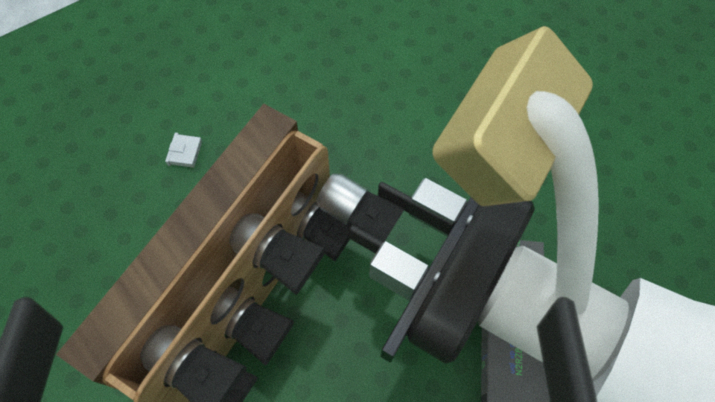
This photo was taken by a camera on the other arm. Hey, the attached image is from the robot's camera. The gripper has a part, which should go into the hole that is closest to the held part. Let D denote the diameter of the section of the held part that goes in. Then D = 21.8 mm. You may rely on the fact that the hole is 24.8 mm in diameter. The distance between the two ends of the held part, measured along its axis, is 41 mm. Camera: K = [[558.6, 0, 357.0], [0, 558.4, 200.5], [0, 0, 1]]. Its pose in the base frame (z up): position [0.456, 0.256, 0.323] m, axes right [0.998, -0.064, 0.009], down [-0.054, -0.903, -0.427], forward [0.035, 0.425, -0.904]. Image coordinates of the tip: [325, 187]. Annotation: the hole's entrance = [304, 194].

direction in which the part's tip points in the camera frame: [-0.85, -0.53, 0.07]

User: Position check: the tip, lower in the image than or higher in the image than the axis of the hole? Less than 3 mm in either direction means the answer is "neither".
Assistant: higher

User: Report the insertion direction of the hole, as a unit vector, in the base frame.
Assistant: [-0.82, 0.58, 0.00]
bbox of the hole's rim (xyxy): [291, 173, 318, 216]
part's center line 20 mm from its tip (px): [357, 207]

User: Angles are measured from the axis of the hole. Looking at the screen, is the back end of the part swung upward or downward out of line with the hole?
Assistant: downward

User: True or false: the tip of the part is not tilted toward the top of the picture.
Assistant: False
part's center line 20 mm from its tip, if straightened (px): [357, 205]

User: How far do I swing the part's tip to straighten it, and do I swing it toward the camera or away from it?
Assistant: 8°, away from the camera
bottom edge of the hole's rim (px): [292, 216]
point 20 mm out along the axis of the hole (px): [338, 213]
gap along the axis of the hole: 4 mm

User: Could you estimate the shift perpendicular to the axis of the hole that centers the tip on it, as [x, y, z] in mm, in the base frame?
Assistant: [-6.8, -9.6, 6.8]
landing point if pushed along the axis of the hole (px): [318, 183]

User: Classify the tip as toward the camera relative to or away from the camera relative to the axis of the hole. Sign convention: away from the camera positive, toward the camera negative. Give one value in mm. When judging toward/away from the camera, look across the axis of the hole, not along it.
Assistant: 11

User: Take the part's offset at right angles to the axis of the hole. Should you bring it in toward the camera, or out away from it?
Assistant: In toward the camera
